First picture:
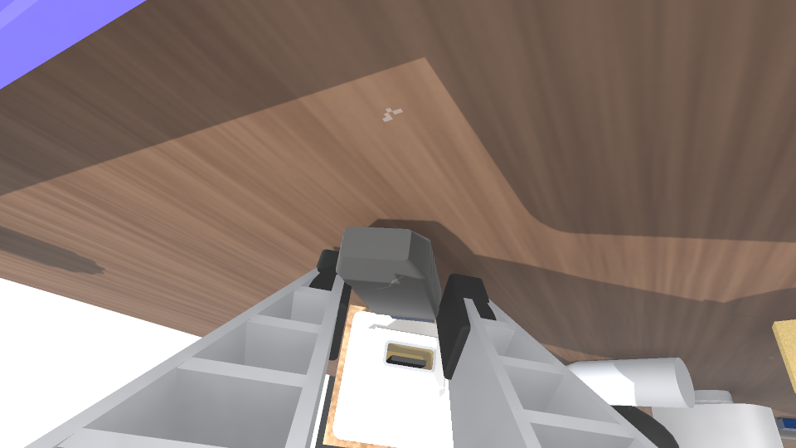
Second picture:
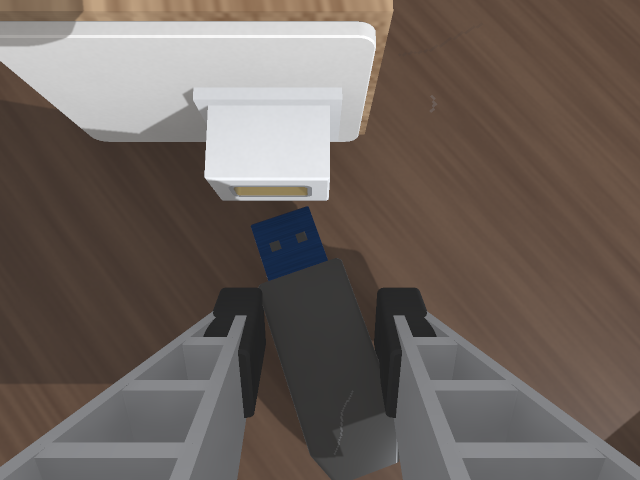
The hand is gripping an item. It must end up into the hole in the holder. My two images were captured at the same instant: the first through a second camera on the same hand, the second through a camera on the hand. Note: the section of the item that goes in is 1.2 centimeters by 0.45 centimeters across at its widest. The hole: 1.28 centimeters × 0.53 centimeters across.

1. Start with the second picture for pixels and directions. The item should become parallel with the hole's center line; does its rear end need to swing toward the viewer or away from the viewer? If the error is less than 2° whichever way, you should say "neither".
away

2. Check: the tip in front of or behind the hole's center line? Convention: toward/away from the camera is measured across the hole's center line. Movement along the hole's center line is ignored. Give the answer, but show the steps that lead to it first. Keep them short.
The second picture: tip at (280, 218), hole at (271, 191)
The first picture: tip at (413, 312), hole at (410, 356)
Let g be the gap along the axis, d the offset away from the second picture's camera, and s the offset to the right in the second picture
s ≈ 1.8 mm
In the second picture it looks 5.3 mm out along the axis: 0.96 g + 0.29 d = 5.3
In the first picture it looks -8.7 mm across the axis (down is positive): -0.66 d - 0.75 s = -8.7
Solving: g = 2.2 mm, d = 11.1 mm
Final answer: behind

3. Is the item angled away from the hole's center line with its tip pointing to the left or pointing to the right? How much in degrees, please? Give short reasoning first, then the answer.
Tip at (280, 218)
30 mm back along its center line: (330, 365)
If it were straight, that would be at (277, 374)
The difference has a component of 52.0 px to the right
At about 5.37 px/mm, that's 52.0 / 5.37 = 9.7 mm
Its rear end leans asin(9.7 / 30) = 19° that way, so its tip points to the left
Final answer: 19° left
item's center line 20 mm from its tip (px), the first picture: (402, 292)
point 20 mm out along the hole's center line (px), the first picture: (428, 342)
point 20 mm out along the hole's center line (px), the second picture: (269, 305)
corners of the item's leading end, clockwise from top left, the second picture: (249, 224), (308, 205), (309, 212), (253, 230)
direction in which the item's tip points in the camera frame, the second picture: [-0.33, -0.91, 0.23]
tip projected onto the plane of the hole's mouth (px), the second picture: (280, 207)
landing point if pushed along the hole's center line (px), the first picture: (412, 314)

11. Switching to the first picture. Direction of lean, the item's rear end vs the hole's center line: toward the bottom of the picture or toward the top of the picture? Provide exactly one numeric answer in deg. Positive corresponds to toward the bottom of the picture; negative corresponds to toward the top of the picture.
1
